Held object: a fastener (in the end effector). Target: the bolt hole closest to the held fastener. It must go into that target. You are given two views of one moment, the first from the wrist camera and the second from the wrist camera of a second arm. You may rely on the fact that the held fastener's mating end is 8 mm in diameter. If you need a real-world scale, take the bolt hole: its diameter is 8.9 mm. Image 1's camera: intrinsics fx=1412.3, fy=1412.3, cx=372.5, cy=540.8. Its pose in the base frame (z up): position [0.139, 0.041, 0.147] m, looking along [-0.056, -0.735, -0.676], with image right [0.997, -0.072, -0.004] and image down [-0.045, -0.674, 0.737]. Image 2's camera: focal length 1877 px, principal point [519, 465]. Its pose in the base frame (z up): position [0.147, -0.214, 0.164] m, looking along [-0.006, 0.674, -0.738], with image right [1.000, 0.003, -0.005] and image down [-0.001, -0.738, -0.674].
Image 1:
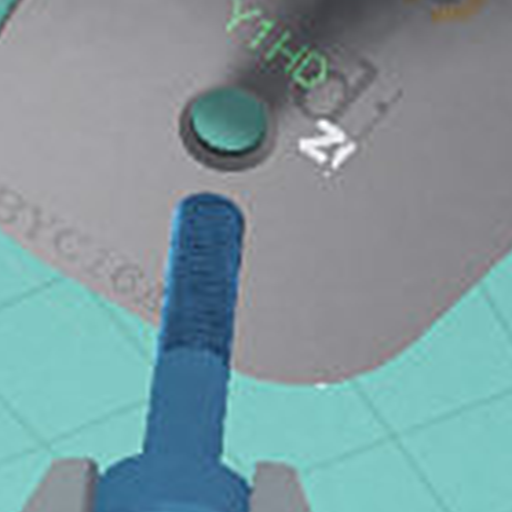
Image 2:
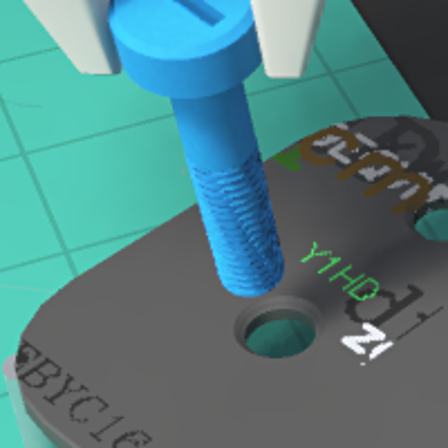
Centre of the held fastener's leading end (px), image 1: [209, 216]
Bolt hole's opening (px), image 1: [228, 129]
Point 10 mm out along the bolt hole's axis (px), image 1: [221, 179]
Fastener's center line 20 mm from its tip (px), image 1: [193, 357]
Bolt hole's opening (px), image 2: [279, 326]
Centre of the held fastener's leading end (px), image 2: [252, 271]
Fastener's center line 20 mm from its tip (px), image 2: [223, 157]
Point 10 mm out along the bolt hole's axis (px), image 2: [271, 265]
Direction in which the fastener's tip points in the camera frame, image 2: [0.04, 0.53, 0.85]
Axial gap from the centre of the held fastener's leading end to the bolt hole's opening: 12.0 mm
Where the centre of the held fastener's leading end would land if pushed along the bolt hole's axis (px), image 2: [263, 345]
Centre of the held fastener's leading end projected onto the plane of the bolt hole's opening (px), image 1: [218, 156]
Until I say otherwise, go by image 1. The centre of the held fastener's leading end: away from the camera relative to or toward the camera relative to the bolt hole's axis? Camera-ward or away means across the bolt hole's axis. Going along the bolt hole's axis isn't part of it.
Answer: Away
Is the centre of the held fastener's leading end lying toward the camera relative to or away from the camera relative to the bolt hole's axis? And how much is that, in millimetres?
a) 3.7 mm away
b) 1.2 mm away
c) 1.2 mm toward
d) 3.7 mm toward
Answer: a
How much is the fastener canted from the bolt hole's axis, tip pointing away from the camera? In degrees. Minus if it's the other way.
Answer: -10
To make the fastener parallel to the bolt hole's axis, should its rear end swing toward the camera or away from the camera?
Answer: Toward
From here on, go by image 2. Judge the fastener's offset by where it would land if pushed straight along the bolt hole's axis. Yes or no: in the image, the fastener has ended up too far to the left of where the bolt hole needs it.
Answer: Yes
